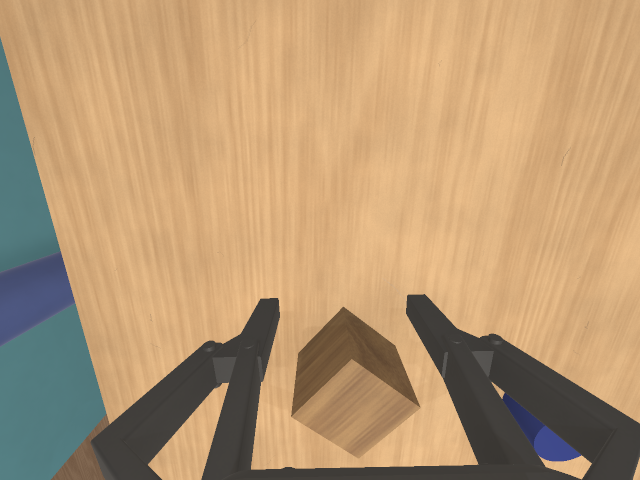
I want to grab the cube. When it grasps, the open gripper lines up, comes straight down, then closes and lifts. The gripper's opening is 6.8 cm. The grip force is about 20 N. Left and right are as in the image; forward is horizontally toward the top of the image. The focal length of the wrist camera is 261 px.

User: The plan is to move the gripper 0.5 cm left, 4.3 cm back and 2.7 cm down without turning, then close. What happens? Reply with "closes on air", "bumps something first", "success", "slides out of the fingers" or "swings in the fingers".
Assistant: bumps something first

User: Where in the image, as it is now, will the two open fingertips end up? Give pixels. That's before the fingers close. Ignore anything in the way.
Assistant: (281, 342) and (380, 340)

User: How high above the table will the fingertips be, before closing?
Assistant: 1.7 cm
